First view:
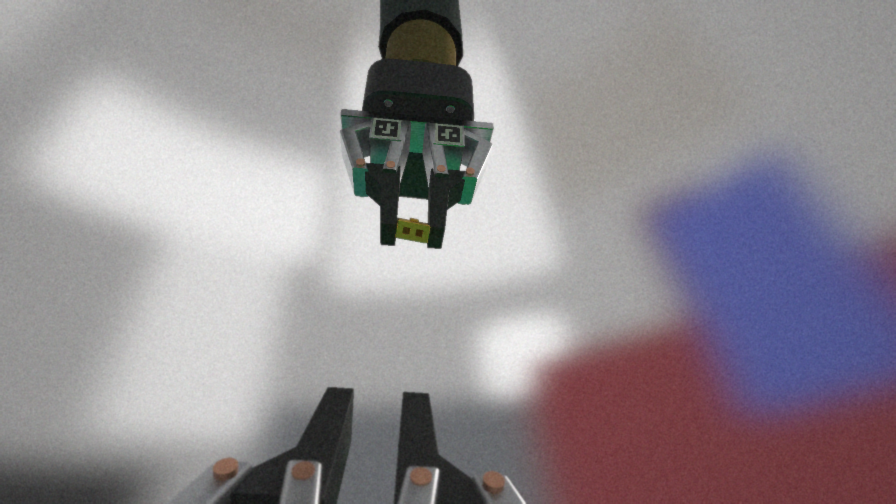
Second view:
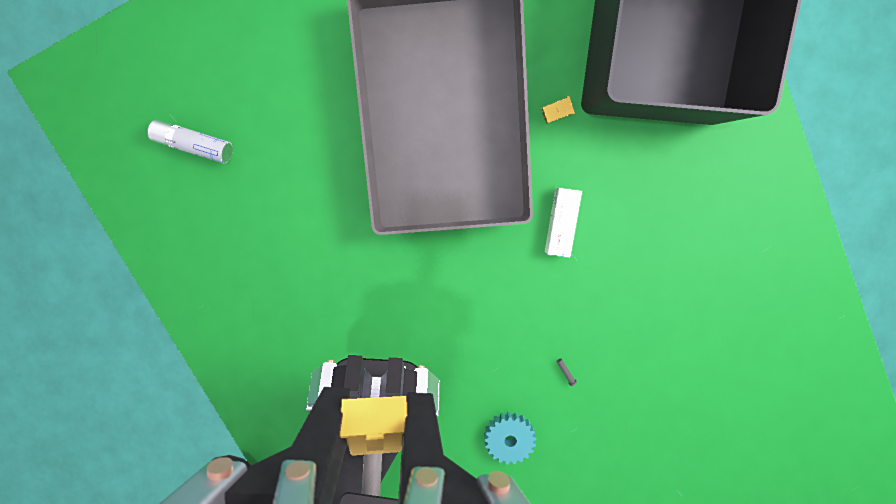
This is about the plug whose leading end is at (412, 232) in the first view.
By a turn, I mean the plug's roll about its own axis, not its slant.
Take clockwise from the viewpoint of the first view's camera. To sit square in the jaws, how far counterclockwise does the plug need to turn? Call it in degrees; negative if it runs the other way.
7
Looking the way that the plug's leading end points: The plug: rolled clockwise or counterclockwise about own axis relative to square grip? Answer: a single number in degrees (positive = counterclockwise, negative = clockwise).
7
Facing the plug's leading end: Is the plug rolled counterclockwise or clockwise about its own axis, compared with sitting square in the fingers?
Clockwise
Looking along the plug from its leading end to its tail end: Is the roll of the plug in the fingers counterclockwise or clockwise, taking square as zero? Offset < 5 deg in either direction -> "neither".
Clockwise
